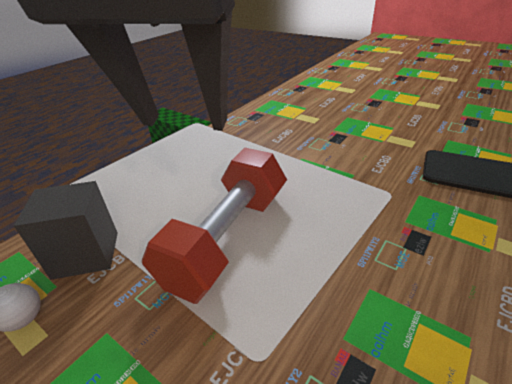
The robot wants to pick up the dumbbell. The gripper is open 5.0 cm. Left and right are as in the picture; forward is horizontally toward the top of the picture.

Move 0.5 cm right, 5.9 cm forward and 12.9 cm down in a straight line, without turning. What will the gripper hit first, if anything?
The dumbbell
